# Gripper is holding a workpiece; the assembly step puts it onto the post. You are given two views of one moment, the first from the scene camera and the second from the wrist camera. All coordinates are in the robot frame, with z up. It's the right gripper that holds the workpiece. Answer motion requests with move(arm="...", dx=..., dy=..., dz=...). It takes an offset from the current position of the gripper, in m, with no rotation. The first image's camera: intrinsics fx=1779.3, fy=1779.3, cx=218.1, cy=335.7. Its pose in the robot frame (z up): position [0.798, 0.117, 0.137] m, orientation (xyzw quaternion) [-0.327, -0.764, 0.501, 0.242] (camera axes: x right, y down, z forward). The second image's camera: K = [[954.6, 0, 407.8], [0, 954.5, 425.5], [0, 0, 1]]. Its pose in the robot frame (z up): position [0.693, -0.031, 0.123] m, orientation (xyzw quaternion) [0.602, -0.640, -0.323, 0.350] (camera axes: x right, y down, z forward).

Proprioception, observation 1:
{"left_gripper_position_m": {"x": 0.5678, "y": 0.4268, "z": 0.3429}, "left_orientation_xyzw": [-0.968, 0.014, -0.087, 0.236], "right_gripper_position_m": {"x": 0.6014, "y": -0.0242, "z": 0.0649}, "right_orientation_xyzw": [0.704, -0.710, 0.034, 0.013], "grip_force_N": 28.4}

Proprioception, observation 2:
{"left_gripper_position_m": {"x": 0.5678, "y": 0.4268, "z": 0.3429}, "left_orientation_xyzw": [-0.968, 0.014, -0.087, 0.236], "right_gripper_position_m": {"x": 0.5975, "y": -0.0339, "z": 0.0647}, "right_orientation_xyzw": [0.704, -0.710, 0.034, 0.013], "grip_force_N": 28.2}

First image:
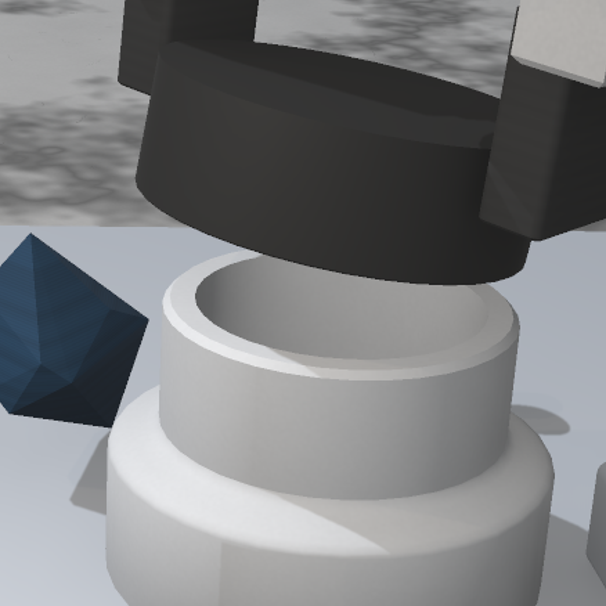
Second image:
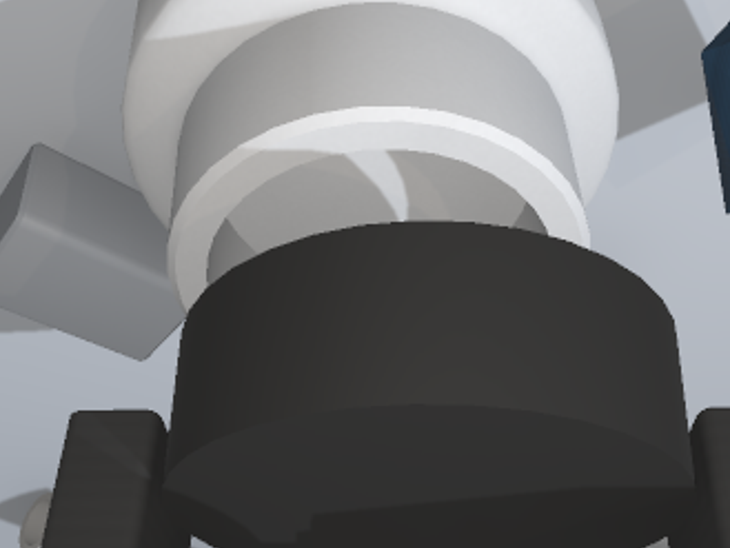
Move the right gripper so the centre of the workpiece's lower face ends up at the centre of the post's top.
move(arm="right", dx=0.0025, dy=0.0050, dz=-0.0112)
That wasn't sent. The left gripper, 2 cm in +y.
move(arm="left", dx=0.0000, dy=0.0200, dz=0.0000)
